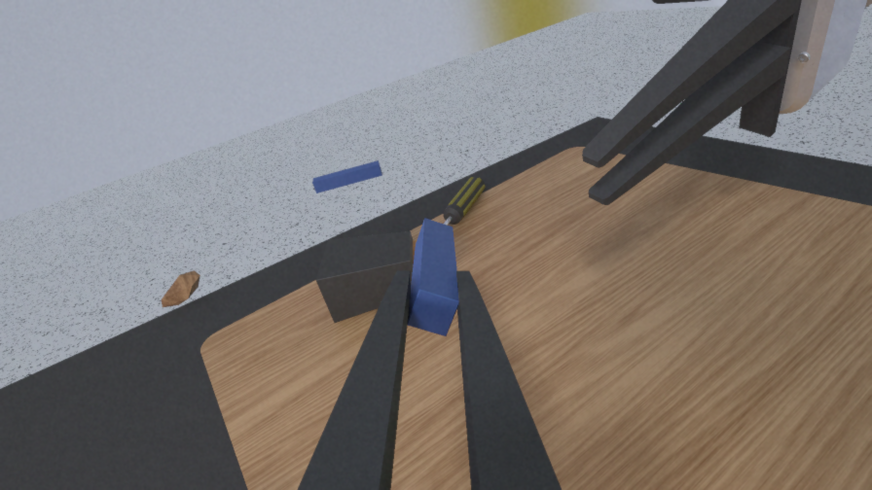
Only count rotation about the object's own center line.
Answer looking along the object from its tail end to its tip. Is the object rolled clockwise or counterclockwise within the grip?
Clockwise

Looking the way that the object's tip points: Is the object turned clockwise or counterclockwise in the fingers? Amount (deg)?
19° clockwise

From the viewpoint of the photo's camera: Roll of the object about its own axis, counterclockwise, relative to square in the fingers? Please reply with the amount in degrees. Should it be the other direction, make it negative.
-19
